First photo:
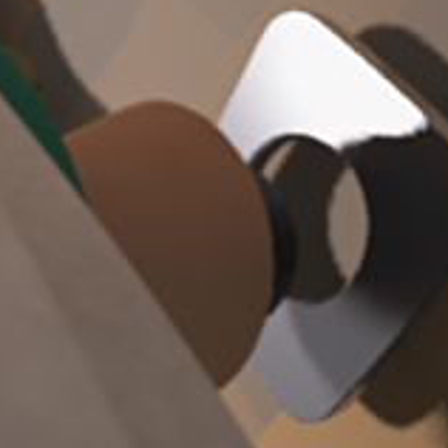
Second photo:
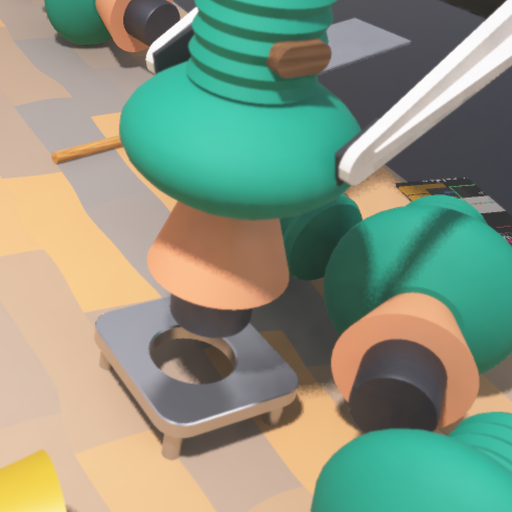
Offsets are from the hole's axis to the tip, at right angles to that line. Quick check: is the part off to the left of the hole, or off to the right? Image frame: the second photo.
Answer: It's off to the right.

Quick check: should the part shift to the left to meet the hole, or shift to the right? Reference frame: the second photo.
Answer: It should shift to the left.
